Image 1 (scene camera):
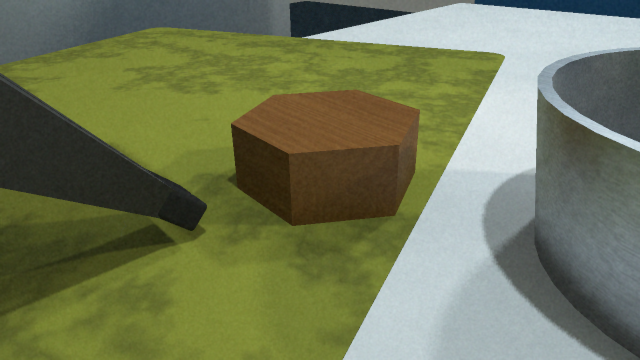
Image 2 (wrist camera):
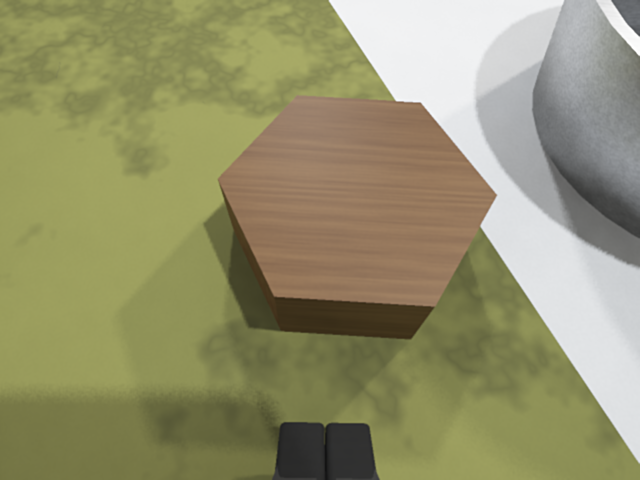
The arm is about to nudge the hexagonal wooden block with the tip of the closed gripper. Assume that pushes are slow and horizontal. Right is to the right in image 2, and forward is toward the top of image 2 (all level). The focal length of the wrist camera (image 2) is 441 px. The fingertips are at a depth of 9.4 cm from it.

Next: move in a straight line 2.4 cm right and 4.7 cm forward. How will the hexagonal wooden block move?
It slides, and turns counterclockwise by about 20° (seen from above).

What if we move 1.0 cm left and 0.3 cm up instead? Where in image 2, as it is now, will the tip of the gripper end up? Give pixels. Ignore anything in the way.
[275, 437]

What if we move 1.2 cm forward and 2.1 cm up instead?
[327, 357]

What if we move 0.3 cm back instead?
[324, 453]

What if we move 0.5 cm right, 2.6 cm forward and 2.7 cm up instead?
[353, 275]
